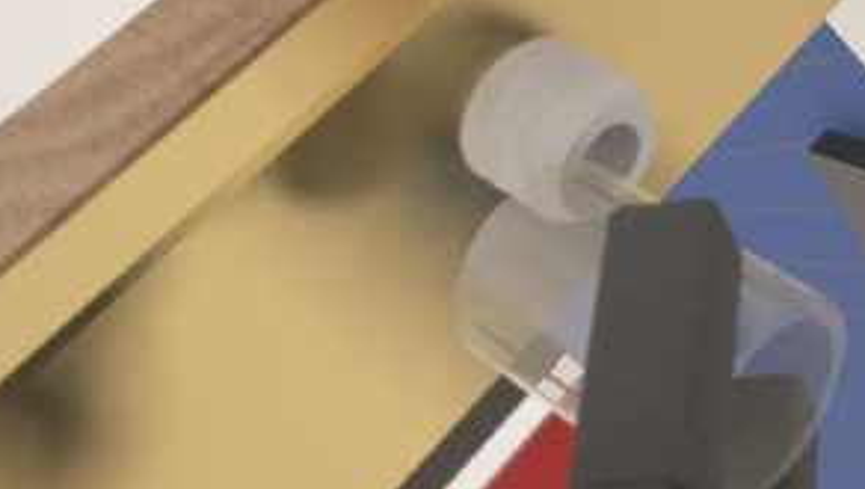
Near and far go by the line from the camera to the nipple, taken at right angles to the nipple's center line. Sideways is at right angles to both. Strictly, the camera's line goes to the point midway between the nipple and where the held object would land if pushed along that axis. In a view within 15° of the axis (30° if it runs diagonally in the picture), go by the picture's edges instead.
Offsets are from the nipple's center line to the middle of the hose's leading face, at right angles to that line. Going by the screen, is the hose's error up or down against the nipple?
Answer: The error is down on the screen.
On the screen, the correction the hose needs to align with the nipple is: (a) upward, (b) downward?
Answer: (a) upward
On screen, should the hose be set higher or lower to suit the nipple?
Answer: higher
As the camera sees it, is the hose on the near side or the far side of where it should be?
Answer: the near side
